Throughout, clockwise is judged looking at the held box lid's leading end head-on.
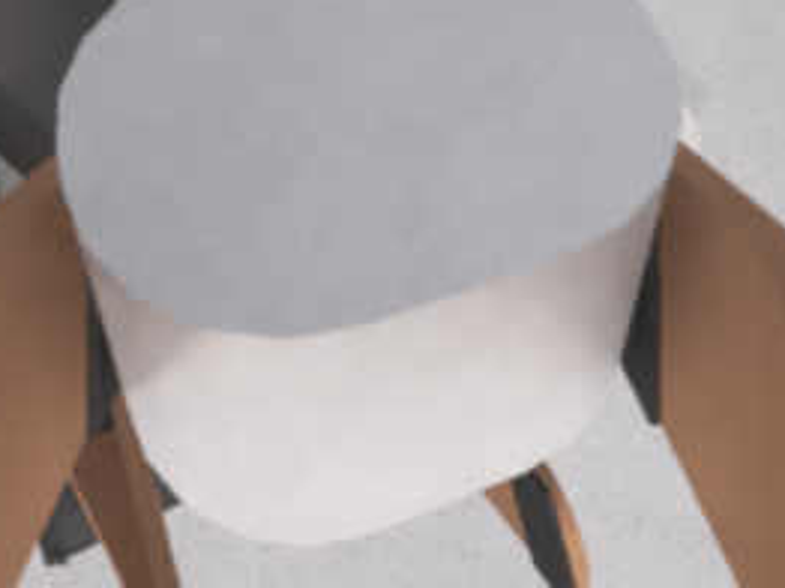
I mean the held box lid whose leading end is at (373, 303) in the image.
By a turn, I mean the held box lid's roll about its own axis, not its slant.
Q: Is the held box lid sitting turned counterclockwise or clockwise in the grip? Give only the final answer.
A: clockwise

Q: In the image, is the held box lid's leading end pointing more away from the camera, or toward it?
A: away
